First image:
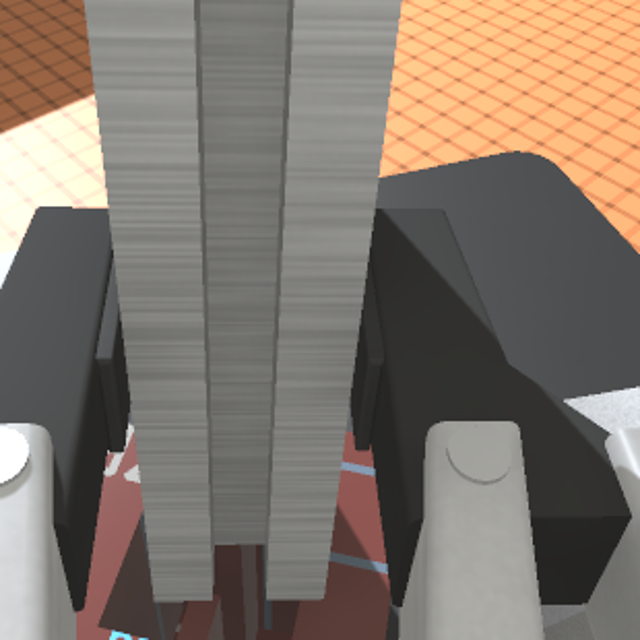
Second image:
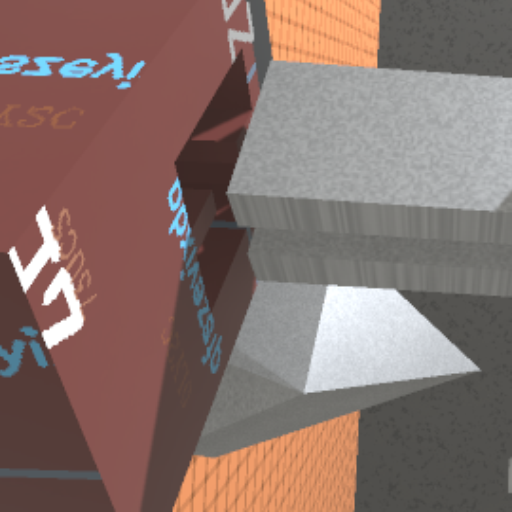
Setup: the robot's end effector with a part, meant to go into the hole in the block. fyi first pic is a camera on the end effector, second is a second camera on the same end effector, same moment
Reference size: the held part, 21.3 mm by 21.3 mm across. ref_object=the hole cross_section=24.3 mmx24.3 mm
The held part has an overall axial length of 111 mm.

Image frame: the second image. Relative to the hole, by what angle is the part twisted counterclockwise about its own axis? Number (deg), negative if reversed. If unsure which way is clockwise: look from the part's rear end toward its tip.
14.9

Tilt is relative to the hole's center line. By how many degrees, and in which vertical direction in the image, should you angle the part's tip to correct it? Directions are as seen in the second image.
1.6° down

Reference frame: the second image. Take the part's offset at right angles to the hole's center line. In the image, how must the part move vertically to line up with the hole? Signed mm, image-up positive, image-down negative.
-0.9 mm

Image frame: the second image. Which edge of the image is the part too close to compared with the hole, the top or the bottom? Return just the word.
top

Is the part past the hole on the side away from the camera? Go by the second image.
Yes

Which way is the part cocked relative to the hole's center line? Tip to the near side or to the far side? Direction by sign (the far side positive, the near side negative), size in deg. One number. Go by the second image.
-1.3

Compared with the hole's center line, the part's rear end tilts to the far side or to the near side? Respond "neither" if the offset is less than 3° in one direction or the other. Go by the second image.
neither

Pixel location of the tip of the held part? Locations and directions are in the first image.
[240, 520]

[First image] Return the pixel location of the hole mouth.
[216, 557]

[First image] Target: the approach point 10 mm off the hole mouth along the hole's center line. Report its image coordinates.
[213, 516]

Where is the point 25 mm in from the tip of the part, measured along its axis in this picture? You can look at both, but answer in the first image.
[240, 406]

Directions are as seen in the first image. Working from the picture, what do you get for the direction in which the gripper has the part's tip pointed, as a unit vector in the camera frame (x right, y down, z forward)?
[-0.03, 0.79, 0.61]

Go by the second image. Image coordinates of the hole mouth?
[226, 175]

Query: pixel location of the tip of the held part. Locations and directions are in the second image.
[263, 170]

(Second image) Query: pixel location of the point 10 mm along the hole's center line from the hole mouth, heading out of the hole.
[304, 179]

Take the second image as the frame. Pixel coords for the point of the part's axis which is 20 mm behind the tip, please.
[411, 181]

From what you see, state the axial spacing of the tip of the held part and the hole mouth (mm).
3.4

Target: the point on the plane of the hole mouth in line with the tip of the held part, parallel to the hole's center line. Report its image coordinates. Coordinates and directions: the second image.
[238, 169]

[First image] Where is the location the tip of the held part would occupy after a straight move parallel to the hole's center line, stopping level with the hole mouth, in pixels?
[240, 534]
